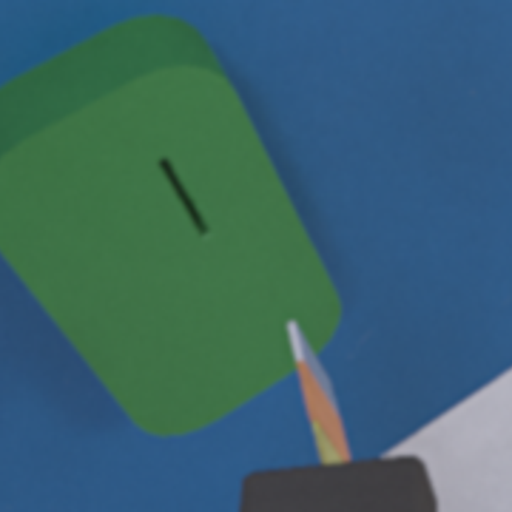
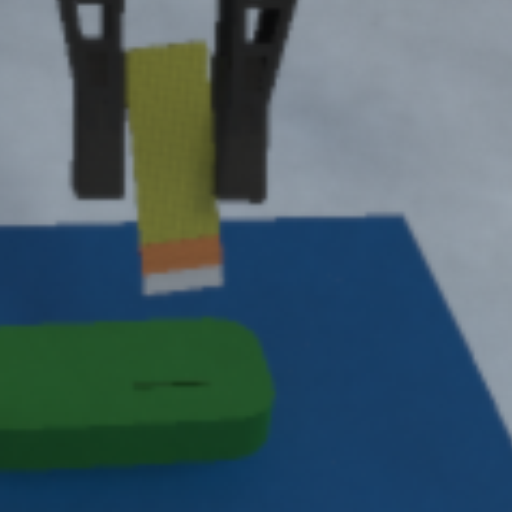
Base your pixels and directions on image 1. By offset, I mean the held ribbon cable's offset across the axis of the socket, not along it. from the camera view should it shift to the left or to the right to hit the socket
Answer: to the left
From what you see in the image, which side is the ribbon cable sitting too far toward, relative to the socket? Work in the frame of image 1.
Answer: The right
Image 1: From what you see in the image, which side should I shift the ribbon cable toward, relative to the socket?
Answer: The left
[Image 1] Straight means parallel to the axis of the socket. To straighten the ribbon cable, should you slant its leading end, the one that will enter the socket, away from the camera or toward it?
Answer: away
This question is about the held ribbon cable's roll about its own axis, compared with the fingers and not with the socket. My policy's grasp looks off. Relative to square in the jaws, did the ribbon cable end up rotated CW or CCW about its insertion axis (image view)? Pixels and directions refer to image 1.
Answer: CCW
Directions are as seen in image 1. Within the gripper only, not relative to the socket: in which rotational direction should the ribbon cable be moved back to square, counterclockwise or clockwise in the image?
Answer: Clockwise
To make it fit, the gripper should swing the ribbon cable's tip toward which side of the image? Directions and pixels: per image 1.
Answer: Left
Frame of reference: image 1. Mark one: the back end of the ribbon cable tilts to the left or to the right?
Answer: left
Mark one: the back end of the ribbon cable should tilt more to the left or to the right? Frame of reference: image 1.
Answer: right
